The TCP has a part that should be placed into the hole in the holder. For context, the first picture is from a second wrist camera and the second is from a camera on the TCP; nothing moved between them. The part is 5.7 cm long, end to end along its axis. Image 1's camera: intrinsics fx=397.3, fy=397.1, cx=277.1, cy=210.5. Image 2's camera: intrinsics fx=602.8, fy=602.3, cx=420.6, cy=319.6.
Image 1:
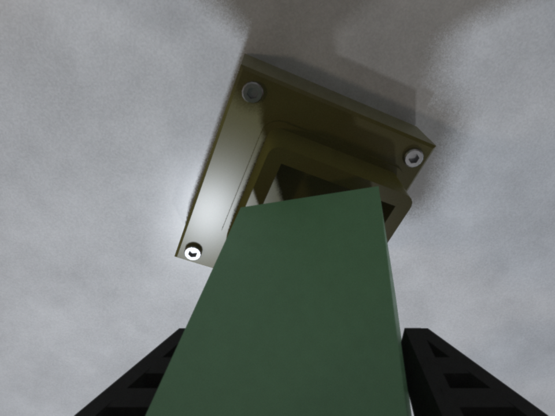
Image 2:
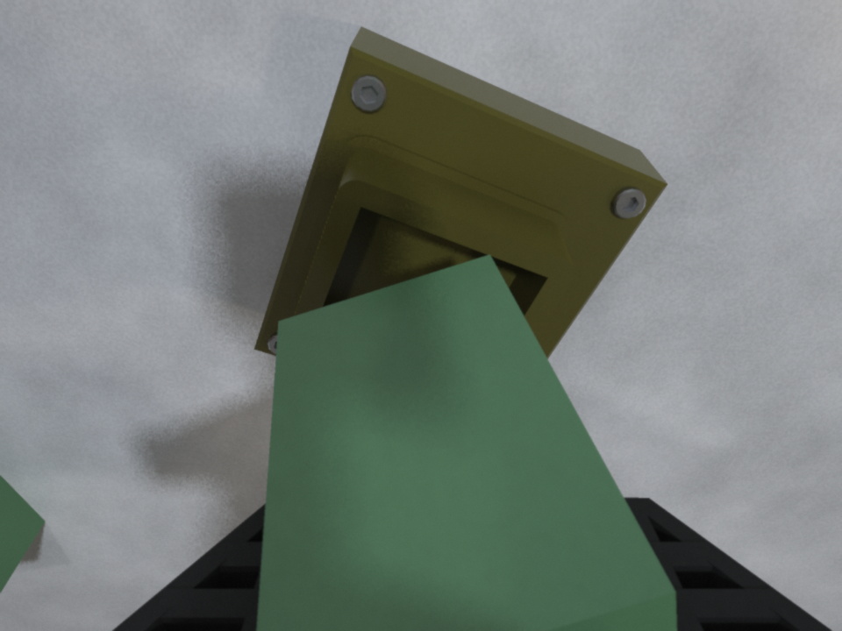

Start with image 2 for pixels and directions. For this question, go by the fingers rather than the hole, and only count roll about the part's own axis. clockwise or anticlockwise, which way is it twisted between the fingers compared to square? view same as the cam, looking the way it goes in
anticlockwise
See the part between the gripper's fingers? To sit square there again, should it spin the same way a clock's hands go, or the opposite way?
It should spin the same way as a clock's hands, by 15°.
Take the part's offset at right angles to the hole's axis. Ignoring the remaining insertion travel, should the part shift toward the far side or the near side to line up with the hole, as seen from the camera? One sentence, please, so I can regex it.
It should shift toward the near side.
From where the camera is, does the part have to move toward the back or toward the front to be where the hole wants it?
front
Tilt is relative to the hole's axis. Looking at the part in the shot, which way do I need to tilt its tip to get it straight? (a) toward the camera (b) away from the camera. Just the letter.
a
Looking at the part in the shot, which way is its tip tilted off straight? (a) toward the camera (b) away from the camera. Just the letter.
b
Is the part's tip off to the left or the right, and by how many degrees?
The left, 10°
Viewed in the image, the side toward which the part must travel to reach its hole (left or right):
Right
